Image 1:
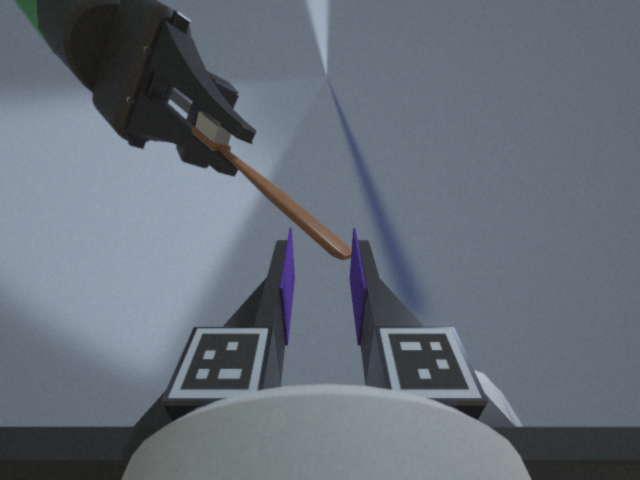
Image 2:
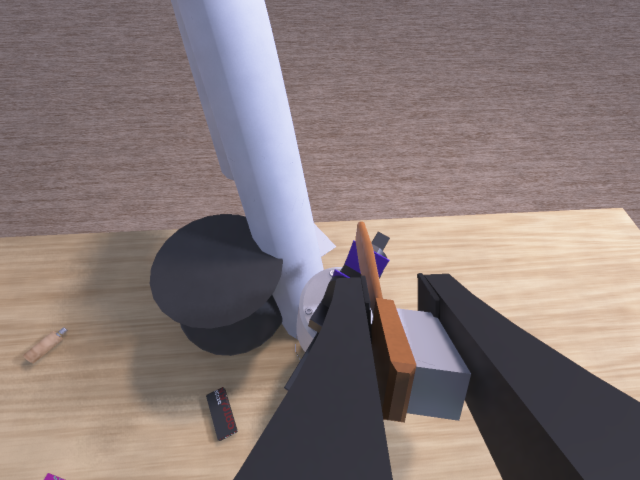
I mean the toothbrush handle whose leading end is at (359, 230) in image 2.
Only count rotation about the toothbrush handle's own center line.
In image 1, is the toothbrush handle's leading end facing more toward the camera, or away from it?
toward
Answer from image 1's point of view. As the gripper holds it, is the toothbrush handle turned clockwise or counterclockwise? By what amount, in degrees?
counterclockwise, 10°
